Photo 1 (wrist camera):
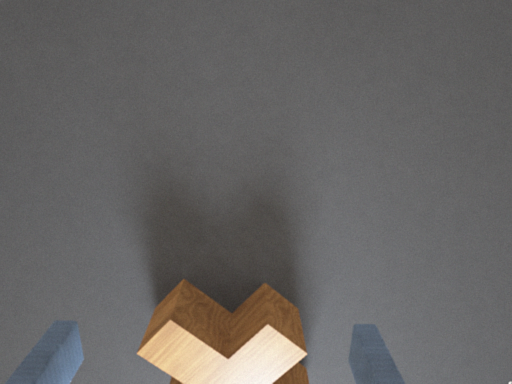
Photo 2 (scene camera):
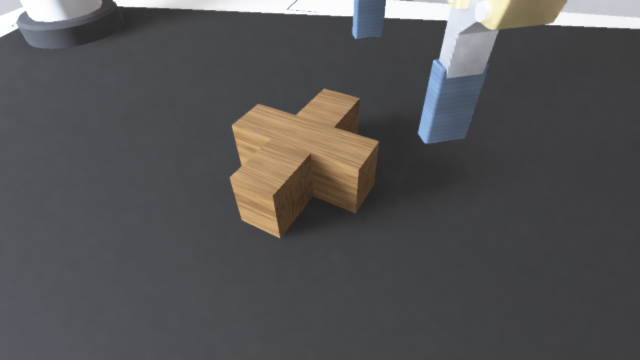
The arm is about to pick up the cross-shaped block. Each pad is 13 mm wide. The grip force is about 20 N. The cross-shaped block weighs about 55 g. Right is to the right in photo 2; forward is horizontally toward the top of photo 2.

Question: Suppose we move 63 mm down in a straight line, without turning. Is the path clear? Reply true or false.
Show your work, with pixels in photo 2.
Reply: Path of the gripper's tip: [396, 75] to [383, 171]
Height above the table: 53 mm to -10 mm
After 53 mm, a finger hits the table at [428, 215].
Answer: false
